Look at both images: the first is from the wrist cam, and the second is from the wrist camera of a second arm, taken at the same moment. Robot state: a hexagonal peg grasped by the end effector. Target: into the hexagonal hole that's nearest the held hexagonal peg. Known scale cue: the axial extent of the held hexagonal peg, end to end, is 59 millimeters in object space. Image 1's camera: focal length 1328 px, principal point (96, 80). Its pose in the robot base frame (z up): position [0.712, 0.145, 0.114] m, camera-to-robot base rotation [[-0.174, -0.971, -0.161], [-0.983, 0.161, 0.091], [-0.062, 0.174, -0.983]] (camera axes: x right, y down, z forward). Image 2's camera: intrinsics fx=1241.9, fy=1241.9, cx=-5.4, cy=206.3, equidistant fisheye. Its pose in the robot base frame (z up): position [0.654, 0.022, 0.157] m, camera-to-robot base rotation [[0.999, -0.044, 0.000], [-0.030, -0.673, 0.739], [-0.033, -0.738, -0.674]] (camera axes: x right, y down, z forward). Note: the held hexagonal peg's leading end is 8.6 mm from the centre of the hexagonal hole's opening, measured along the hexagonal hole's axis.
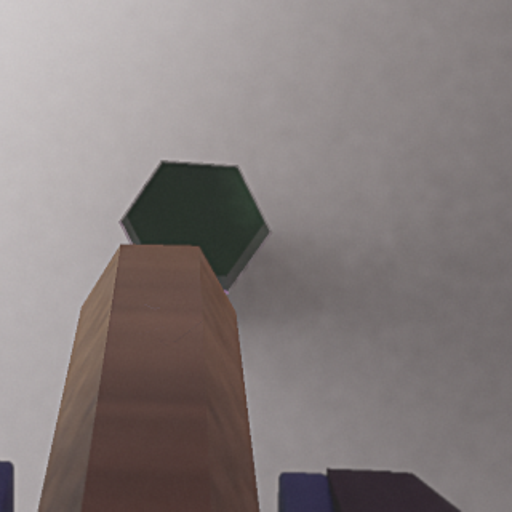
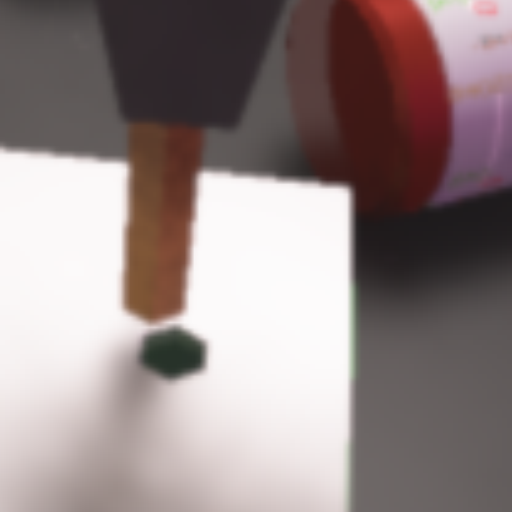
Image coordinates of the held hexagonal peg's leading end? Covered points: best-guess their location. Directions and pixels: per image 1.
(158, 308)
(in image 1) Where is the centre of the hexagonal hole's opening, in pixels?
(195, 227)
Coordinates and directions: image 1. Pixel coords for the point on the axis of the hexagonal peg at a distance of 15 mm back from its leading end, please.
(154, 388)
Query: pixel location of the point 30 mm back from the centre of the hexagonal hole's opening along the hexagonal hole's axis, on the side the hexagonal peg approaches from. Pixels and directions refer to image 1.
(201, 371)
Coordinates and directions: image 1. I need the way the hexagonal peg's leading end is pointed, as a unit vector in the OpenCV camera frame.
[0.06, -0.17, 0.98]
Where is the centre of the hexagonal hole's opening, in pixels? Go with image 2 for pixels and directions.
(173, 351)
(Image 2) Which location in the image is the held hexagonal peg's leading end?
(153, 299)
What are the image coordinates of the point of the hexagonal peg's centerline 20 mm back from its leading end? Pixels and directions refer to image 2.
(161, 203)
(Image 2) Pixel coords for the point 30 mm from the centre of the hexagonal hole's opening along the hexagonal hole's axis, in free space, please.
(188, 211)
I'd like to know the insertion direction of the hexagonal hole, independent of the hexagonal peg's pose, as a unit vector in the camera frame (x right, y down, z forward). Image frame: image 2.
[0.03, 0.74, 0.67]
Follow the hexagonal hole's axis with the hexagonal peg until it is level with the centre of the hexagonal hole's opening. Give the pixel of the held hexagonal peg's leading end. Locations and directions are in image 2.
(150, 336)
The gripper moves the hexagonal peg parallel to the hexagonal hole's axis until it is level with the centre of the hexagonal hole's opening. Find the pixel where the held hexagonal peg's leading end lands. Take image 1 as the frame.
(160, 272)
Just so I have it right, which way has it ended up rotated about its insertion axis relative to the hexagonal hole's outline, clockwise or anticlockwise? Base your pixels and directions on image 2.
Anticlockwise
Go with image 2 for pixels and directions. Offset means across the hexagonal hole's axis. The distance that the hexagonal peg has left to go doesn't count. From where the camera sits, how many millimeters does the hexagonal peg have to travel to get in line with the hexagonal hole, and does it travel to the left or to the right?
3.9 mm, to the right
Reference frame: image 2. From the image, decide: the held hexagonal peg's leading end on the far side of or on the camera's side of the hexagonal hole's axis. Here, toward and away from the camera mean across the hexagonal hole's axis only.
far side
